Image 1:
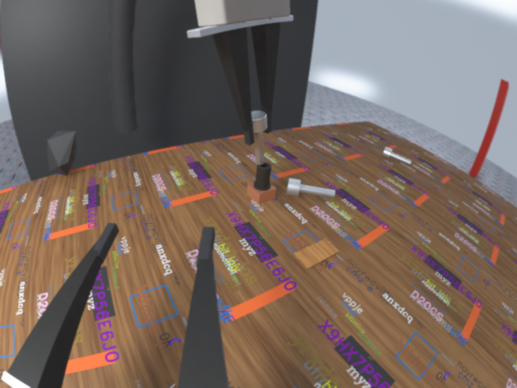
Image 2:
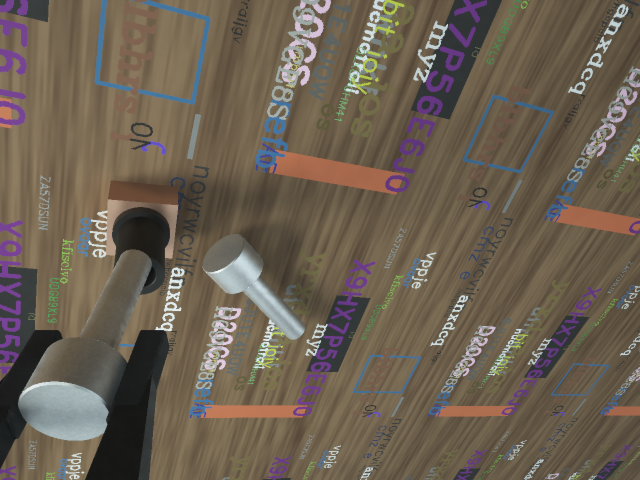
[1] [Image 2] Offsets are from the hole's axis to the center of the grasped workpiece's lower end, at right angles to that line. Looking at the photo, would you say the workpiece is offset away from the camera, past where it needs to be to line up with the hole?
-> No
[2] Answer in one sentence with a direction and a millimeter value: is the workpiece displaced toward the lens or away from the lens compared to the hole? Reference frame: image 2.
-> It is displaced 6.7 mm toward the lens.
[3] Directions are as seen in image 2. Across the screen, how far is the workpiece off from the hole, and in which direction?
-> 1.4 mm to the left
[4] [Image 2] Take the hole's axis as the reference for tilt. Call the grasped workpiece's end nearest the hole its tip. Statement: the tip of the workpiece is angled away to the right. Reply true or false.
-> true
